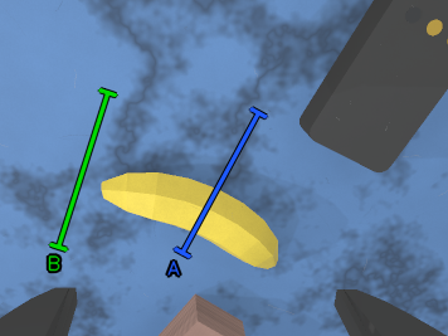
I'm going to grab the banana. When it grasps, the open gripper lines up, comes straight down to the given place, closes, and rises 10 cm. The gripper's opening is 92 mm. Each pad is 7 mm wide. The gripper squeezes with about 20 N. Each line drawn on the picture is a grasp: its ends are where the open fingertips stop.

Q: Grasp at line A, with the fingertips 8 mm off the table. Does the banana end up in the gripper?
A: Yes.
